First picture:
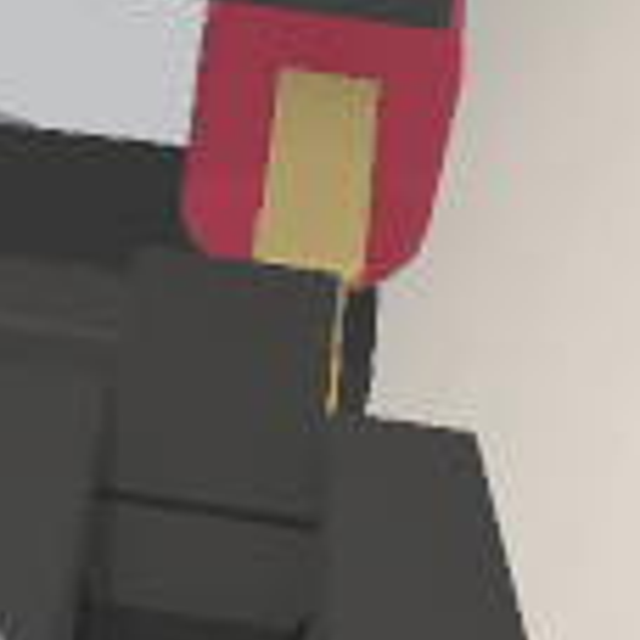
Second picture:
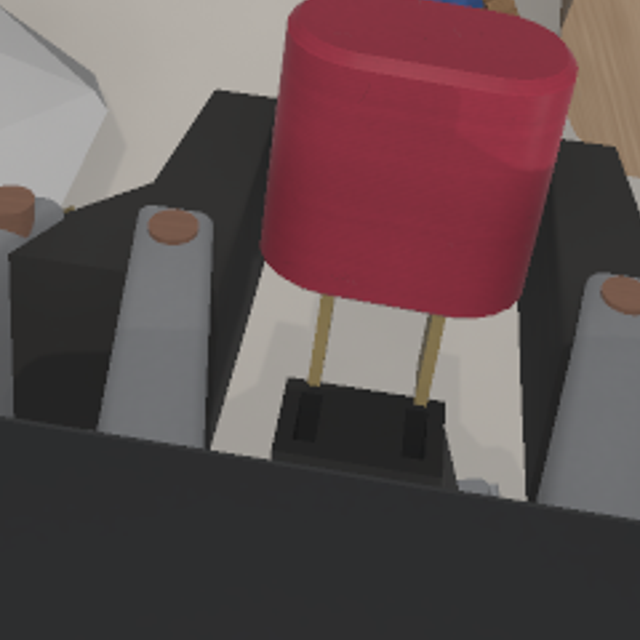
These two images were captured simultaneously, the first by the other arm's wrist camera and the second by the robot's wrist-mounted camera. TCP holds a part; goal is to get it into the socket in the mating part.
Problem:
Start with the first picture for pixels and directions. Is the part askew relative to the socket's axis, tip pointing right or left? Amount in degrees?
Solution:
0 degrees
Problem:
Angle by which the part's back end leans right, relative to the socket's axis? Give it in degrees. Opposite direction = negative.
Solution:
0
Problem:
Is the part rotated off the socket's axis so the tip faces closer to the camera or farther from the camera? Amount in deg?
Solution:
2 degrees farther
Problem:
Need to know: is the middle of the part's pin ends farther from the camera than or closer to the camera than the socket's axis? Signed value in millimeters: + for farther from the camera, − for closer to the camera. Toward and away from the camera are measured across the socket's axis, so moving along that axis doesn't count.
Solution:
0
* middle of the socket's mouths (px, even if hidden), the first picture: [220, 374]
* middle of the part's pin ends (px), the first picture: [295, 344]
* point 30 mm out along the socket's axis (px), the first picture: [261, 61]
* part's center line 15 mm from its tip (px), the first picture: [313, 175]
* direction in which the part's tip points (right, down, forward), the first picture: [-0.14, 0.67, -0.73]
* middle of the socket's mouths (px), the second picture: [361, 425]
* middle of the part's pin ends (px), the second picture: [368, 378]
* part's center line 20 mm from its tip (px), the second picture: [394, 245]
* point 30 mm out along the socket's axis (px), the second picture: [390, 217]
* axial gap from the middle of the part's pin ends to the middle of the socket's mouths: 3 mm
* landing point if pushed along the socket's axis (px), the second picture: [366, 398]
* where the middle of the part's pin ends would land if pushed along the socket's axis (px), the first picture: [291, 383]
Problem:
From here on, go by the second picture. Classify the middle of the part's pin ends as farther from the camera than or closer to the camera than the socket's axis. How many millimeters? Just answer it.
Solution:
4 mm farther
